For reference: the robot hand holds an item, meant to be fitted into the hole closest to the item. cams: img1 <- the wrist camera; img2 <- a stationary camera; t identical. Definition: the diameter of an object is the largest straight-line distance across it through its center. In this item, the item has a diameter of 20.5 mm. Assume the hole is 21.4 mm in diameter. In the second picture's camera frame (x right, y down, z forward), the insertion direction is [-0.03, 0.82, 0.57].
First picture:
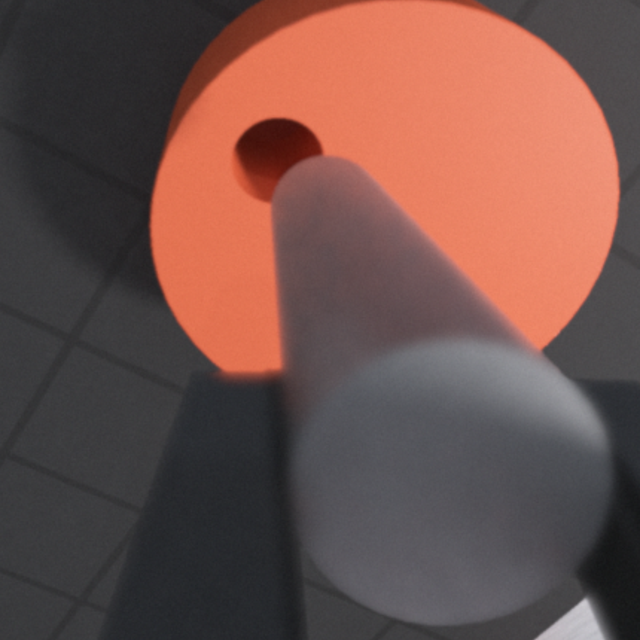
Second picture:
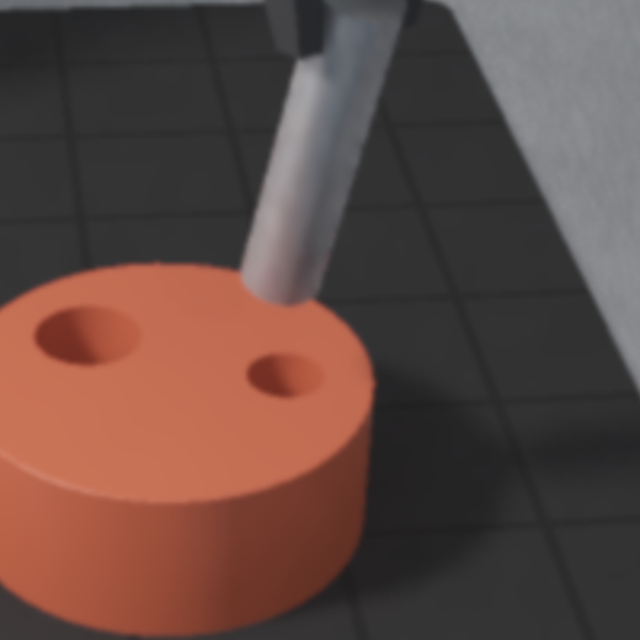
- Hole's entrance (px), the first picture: (277, 161)
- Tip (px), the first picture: (326, 210)
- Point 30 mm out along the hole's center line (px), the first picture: (285, 219)
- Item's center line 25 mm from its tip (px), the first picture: (341, 244)
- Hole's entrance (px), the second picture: (285, 375)
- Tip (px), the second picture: (280, 279)
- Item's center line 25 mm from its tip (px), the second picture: (301, 205)
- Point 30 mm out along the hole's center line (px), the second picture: (290, 281)
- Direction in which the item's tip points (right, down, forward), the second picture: [-0.19, 0.70, 0.69]
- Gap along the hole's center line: 35.4 mm
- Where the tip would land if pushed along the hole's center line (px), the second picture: (274, 391)
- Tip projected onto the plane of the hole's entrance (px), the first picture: (309, 144)
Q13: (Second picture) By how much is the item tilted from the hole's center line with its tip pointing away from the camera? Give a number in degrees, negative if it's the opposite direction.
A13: 9
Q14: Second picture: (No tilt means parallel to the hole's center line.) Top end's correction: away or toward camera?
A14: away
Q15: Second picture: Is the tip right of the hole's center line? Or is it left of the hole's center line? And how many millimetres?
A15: Left, 2.6 mm
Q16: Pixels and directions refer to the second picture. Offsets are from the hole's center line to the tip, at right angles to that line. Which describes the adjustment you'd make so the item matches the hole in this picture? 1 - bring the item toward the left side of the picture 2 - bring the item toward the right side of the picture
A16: 2
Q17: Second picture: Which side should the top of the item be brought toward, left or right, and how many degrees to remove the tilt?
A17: Left, 10°
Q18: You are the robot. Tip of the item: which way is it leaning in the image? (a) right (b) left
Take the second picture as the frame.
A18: b
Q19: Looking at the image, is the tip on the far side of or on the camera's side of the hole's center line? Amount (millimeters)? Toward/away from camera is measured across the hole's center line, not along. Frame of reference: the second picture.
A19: Camera's side, 7.9 mm
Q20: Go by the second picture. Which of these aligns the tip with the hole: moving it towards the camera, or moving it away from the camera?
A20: Away
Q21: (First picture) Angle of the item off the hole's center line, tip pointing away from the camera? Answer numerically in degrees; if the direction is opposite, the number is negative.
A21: 14
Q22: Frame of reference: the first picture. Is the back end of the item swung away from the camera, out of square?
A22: No
